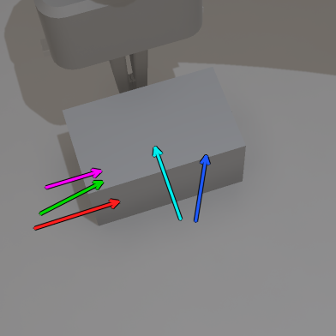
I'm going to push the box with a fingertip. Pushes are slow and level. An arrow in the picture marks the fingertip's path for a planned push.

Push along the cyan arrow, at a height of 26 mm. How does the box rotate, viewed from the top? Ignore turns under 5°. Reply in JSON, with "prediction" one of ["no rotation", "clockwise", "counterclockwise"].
{"prediction": "no rotation"}
